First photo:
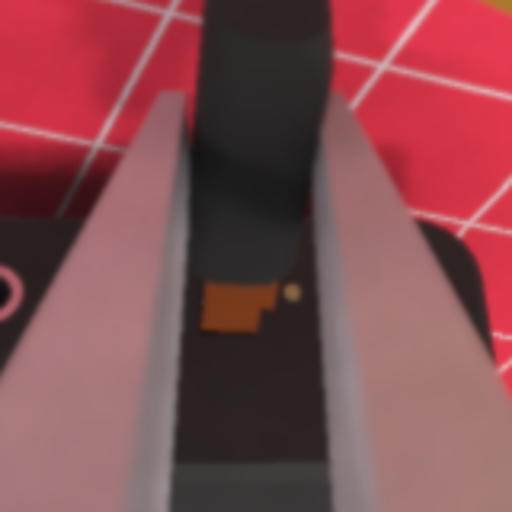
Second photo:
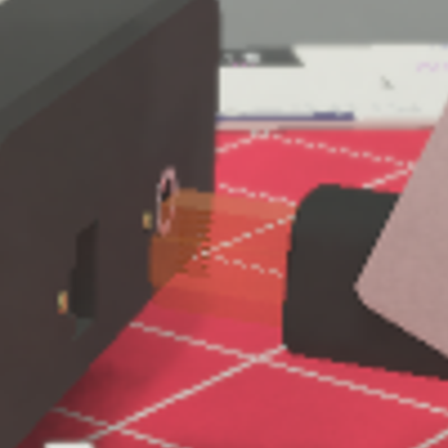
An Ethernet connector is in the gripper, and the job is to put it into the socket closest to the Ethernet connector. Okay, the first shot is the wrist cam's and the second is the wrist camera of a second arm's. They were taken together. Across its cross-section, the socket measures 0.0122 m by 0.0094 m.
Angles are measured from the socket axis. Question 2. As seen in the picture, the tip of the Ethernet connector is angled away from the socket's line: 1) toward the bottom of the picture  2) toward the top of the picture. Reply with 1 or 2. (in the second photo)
2

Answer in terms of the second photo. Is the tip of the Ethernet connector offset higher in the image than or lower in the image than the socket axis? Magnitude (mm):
higher, 4.4 mm

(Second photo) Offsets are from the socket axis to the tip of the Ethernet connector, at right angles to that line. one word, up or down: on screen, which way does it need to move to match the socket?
down

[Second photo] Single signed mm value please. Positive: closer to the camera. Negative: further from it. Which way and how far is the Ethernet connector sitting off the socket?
1.5

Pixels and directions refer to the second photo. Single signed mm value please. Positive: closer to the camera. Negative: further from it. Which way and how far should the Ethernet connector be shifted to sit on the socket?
-1.5
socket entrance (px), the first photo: [227, 293]
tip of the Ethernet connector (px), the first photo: [229, 290]
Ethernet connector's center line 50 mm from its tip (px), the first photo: [269, 21]
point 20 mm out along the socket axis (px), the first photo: [232, 209]
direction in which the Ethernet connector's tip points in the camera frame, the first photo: [-0.09, 0.67, 0.74]
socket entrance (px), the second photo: [86, 278]
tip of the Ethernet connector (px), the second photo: [165, 247]
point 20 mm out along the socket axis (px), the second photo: [264, 300]
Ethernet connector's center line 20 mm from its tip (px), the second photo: [348, 274]
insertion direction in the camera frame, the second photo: [-0.90, -0.13, 0.42]
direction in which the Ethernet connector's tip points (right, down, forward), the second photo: [-0.88, -0.16, 0.45]
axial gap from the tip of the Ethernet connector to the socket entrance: 8.8 mm
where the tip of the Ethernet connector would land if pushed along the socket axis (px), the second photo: [87, 238]
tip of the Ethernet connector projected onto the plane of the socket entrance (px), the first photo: [227, 325]

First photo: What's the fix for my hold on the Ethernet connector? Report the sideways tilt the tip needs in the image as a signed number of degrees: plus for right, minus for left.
3°
